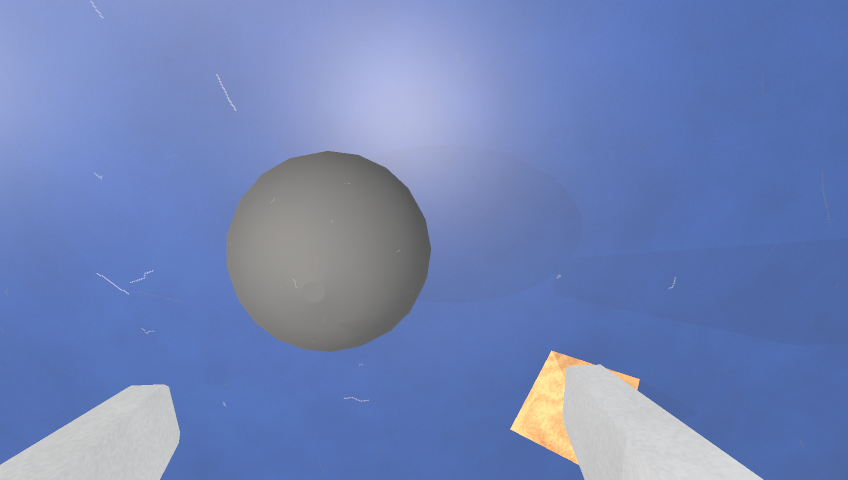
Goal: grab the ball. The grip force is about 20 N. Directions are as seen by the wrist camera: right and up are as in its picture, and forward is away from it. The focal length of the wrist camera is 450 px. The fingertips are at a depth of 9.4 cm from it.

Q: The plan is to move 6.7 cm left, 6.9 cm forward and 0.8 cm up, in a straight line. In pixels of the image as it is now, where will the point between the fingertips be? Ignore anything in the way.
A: [207, 310]

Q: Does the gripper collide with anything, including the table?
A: Yes

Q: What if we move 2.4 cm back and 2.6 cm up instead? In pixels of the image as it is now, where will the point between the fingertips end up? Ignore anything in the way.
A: [353, 289]

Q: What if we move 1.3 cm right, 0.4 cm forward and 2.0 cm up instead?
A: [432, 302]

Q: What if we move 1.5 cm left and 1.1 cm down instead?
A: [299, 451]
